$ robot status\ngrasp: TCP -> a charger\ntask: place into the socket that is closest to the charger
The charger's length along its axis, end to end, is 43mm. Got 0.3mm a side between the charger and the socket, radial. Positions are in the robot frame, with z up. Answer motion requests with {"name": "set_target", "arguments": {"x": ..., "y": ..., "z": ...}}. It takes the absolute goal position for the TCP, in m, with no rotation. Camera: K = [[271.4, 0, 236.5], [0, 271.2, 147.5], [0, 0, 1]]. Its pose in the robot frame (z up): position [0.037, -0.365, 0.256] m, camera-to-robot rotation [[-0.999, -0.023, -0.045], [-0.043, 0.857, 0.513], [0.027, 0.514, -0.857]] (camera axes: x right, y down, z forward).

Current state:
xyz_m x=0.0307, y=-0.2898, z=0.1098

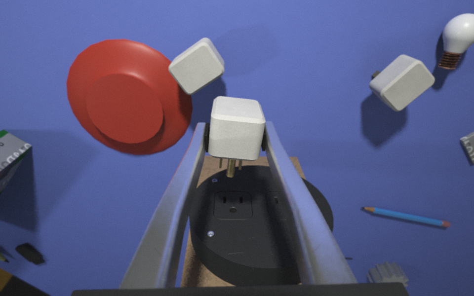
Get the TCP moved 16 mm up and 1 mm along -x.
{"name": "set_target", "arguments": {"x": 0.0297, "y": -0.2898, "z": 0.1258}}
